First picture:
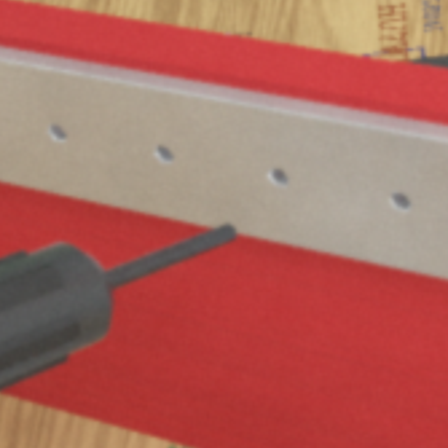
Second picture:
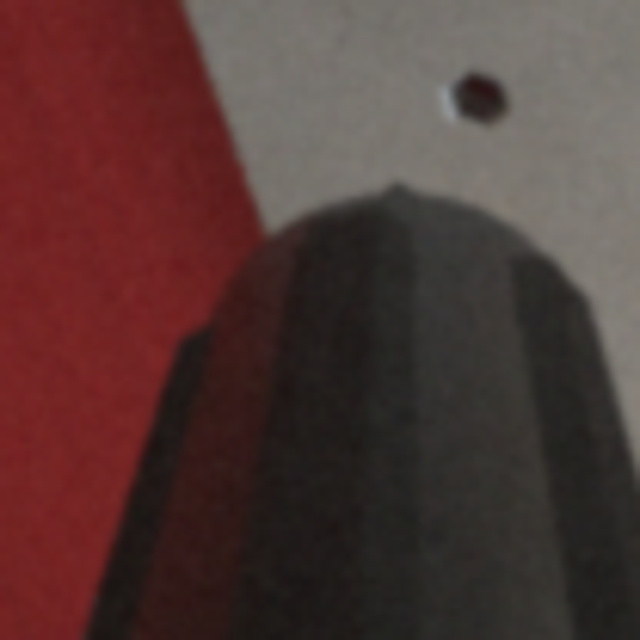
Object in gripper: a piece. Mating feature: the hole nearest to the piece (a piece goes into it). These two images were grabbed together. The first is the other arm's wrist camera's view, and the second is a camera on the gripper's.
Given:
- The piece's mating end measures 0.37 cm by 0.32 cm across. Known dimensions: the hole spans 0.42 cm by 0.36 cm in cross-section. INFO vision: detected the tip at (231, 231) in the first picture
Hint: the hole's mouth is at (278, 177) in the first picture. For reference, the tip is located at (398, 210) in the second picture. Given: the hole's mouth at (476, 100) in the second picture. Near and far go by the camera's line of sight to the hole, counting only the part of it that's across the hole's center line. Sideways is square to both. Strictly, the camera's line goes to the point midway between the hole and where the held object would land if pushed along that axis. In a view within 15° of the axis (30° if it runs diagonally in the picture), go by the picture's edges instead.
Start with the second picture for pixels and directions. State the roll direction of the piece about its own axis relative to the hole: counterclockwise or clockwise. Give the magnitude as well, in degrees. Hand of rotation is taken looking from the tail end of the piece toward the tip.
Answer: Unclear from this view: probably between 26° clockwise and 4° counterclockwise. I'd look again from closer, or from another side.

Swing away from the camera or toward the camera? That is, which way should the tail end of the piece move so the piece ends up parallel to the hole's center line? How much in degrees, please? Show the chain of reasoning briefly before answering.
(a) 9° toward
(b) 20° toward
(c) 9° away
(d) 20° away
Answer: If it were straight, the piece would be seen about 33° from end-on
It's seen about 13° from end-on
Its tail end leans 33 - 13 = 20° toward the camera, so its tip points away from the camera
=> d

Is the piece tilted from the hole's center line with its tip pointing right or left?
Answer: Left
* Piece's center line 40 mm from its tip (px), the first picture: (50, 303)
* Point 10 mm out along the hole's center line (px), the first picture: (251, 207)
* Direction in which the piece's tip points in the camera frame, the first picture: [0.61, -0.32, 0.73]
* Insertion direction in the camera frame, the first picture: [0.39, -0.61, 0.68]
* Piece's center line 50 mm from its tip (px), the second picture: (396, 493)
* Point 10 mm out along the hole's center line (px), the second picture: (447, 174)
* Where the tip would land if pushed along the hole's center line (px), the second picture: (449, 90)
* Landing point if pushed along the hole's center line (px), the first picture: (275, 183)

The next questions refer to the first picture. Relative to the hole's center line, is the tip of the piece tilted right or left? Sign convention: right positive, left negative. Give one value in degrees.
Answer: 21
